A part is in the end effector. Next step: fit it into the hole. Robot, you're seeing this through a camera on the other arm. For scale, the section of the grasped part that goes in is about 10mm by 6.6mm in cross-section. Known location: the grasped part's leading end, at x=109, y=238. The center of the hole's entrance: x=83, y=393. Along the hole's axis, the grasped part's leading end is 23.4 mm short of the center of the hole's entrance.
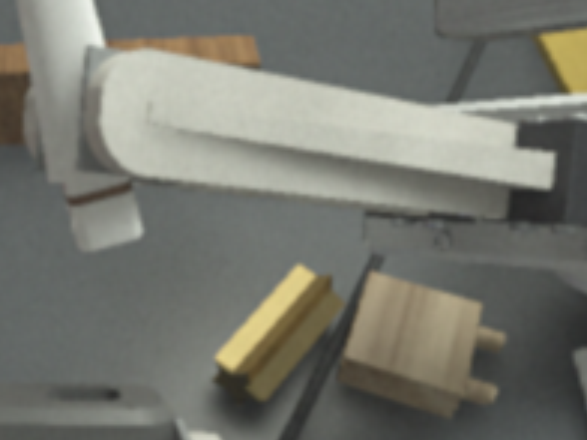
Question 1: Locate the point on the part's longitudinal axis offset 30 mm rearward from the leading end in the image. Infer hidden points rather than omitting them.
x=64, y=44
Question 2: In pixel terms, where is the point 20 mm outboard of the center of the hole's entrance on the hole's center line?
x=85, y=263
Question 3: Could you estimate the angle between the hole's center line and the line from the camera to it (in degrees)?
75 deg
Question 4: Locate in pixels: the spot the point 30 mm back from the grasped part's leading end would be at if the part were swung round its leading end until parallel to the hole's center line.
x=113, y=37
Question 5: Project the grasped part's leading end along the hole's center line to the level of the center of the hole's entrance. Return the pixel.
x=106, y=386
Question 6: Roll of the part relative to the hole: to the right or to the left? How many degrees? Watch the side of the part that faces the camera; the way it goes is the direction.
right, 6 deg
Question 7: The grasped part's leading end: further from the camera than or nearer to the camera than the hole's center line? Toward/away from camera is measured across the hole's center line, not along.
further
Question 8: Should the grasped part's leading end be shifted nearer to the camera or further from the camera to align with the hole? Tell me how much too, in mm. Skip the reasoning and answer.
nearer, 5 mm
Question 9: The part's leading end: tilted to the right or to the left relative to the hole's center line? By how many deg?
right, 13 deg
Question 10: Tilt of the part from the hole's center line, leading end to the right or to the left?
right
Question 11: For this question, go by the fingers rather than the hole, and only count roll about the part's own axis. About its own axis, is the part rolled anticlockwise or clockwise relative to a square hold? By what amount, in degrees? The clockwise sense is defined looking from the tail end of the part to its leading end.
clockwise, 30 deg
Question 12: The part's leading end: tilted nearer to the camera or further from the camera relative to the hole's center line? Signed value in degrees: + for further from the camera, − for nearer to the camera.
17
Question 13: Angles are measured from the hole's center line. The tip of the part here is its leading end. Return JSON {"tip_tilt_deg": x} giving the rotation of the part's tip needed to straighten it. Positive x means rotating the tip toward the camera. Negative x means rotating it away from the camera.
{"tip_tilt_deg": 17}
